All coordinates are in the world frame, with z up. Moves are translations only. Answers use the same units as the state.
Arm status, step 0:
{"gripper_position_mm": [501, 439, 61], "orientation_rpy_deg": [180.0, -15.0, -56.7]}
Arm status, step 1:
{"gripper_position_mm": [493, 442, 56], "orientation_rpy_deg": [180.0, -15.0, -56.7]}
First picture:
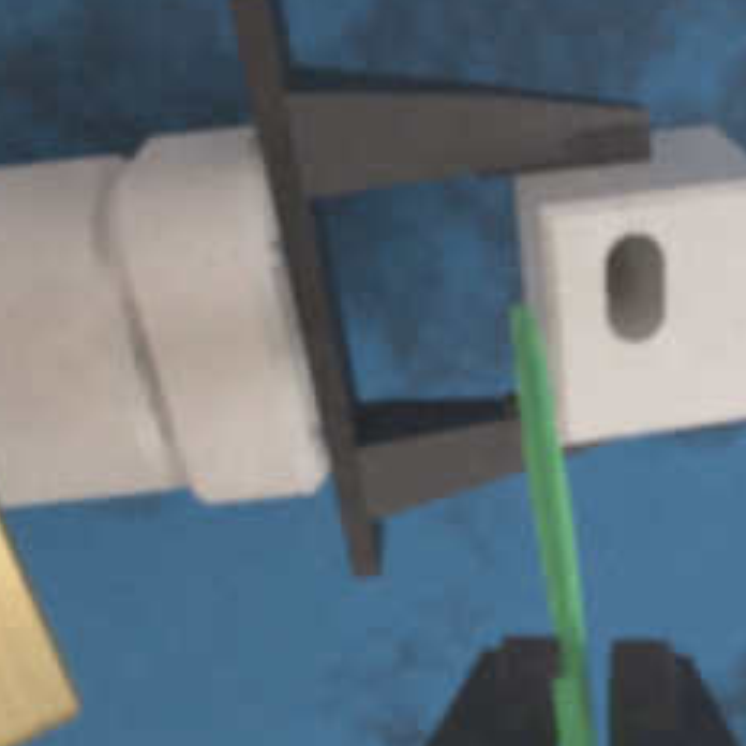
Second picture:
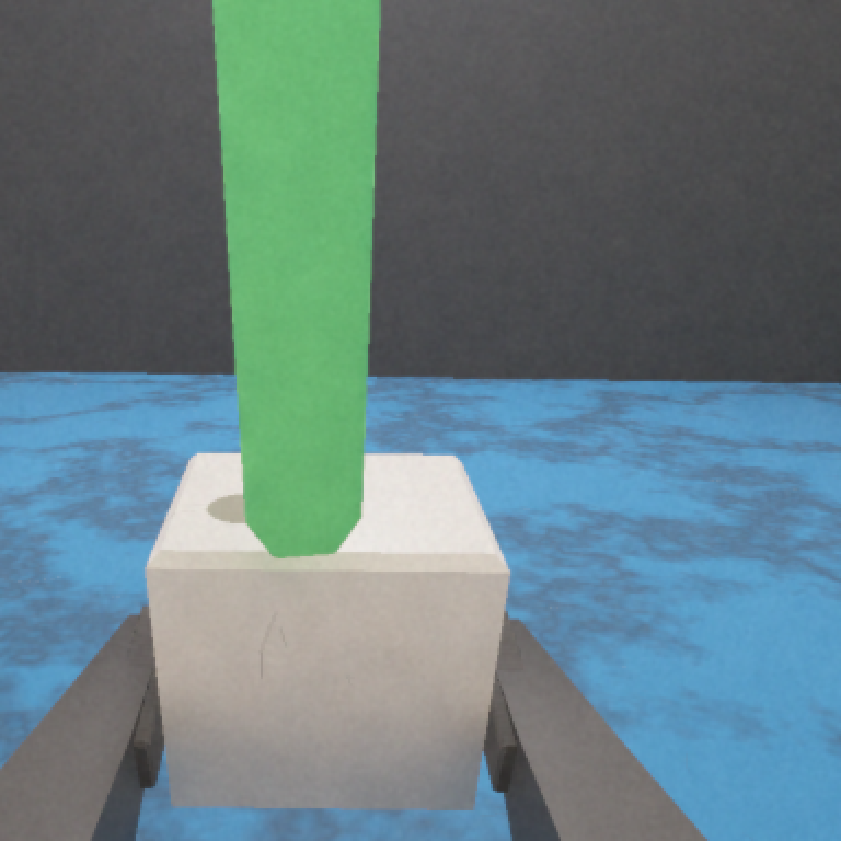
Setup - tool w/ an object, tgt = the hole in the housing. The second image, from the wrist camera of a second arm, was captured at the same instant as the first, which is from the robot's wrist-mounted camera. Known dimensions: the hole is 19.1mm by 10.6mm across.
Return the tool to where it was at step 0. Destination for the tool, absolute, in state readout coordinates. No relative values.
[501, 439, 61]

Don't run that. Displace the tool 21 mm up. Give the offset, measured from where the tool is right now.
[0, 0, 21]
